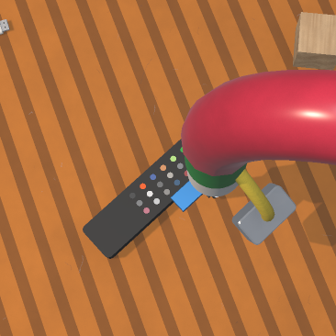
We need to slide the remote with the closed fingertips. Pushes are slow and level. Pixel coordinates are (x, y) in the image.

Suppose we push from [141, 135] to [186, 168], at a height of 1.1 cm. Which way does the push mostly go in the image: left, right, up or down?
right

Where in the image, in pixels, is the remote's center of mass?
[152, 192]

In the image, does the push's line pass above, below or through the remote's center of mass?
Above it

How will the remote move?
It slides, and turns clockwise by about 20° (seen from above).
